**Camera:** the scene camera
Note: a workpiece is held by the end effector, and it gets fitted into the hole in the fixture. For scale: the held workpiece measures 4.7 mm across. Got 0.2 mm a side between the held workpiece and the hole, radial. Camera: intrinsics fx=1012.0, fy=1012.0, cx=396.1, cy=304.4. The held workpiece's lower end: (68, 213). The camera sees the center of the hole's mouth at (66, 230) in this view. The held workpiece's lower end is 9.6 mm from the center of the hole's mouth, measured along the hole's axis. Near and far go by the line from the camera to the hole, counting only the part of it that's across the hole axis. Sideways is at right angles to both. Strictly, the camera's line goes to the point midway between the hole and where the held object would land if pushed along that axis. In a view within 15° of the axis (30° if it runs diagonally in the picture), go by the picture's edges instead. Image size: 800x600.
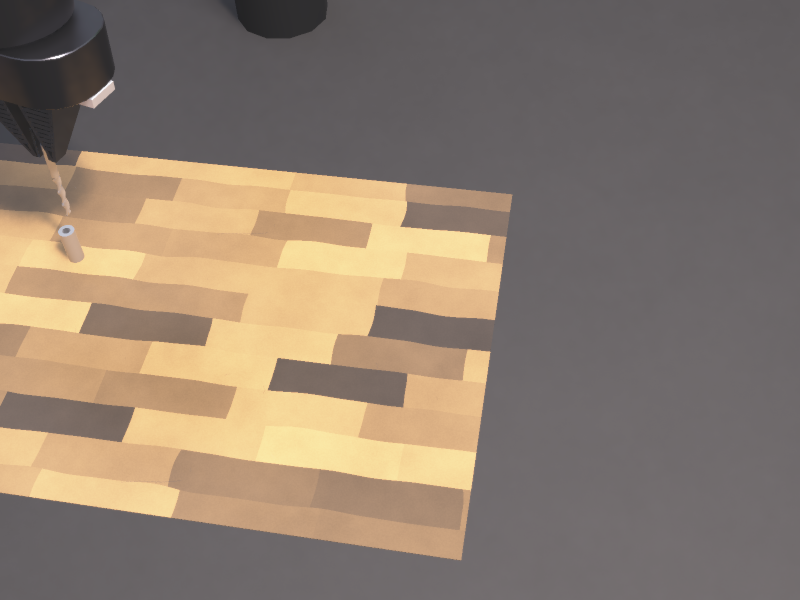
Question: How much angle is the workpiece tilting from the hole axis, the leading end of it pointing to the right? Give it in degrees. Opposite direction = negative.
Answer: -1
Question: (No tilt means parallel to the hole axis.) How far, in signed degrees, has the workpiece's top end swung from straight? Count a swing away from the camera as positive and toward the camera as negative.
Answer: -9°
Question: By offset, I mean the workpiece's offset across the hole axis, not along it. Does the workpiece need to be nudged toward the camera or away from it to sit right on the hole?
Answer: Toward it
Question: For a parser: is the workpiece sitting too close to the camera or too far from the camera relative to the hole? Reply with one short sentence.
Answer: It is too far from the camera.
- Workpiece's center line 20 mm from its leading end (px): (61, 192)
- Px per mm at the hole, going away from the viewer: 1.1
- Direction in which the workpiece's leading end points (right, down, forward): [-0.07, 0.52, 0.85]
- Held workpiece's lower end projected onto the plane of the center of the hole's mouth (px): (72, 223)
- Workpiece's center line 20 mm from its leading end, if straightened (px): (59, 189)
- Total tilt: 10°
